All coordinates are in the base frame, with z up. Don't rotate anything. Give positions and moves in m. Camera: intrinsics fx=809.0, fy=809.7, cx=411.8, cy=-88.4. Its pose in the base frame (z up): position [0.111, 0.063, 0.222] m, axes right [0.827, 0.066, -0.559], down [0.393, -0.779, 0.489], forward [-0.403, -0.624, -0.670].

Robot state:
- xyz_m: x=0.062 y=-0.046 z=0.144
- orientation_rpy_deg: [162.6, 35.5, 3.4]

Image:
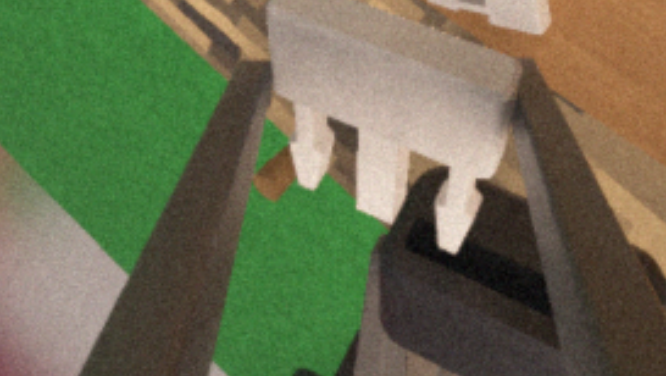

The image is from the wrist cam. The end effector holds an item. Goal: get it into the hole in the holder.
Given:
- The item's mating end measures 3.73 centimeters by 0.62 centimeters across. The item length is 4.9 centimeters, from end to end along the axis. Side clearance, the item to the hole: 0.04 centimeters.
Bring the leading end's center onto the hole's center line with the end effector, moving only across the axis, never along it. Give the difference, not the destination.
x=0.024 y=0.000 z=-0.005
